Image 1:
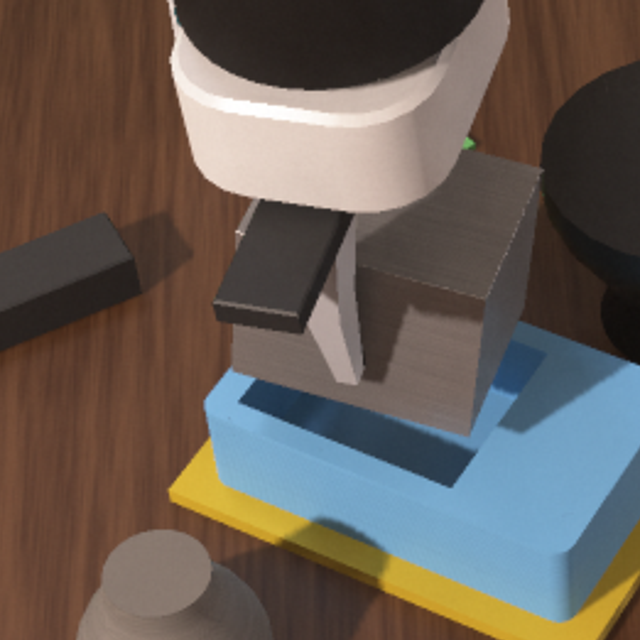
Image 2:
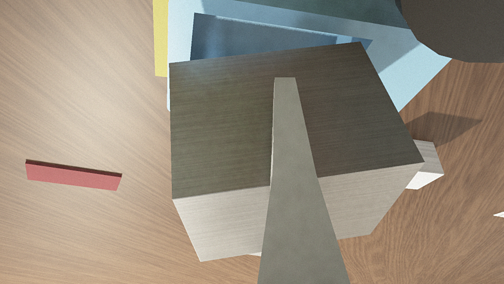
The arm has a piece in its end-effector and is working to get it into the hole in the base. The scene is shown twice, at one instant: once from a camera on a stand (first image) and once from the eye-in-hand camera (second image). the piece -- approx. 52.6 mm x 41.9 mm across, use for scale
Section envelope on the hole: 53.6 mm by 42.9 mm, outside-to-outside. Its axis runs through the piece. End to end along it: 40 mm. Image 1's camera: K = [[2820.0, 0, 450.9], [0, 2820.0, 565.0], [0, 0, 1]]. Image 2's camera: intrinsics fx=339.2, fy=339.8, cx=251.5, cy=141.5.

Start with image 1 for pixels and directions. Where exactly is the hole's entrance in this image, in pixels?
[393, 377]
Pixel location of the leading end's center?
[380, 339]
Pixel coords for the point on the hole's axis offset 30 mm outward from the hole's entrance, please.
[382, 282]
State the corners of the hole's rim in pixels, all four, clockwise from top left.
[338, 273], [548, 353], [451, 488], [237, 402]
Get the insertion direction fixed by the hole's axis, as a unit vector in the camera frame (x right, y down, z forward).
[0.06, 0.61, 0.79]
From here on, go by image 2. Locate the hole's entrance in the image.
[269, 76]
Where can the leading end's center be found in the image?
[265, 103]
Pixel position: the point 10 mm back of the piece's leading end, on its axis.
[270, 127]
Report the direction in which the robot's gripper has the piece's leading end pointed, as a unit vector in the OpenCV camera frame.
[-0.16, -0.80, 0.57]
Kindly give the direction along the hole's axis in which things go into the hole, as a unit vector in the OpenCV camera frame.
[-0.04, -0.86, 0.51]
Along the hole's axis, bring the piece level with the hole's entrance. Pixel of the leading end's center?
[263, 76]
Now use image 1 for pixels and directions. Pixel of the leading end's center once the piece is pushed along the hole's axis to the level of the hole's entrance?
[384, 374]
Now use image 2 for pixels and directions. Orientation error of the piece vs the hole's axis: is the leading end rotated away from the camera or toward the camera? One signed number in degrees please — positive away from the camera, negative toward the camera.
+4
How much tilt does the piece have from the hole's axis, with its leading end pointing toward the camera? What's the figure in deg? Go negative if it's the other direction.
-4
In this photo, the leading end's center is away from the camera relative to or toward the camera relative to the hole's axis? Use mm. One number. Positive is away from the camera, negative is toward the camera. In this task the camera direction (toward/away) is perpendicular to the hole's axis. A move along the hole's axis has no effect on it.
-1
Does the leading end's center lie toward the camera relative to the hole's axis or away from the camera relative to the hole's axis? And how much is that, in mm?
Toward, 1 mm
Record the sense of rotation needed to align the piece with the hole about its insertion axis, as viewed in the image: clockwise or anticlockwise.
clockwise
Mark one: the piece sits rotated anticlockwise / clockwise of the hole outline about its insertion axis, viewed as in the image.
anticlockwise
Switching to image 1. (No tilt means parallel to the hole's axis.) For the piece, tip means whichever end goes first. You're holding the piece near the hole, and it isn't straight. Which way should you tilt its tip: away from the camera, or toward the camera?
away
